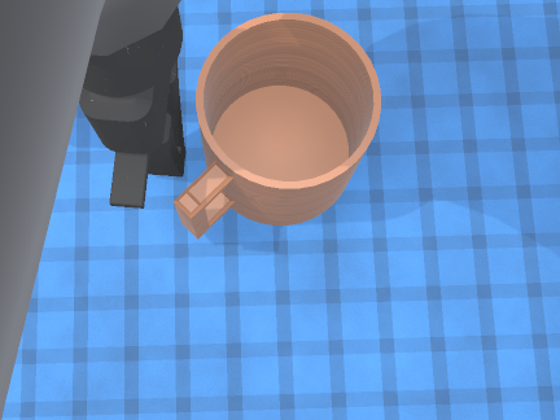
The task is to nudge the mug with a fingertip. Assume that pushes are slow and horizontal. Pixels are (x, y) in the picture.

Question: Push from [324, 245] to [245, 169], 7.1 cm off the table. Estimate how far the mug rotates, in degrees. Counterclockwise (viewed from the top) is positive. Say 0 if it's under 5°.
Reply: -27
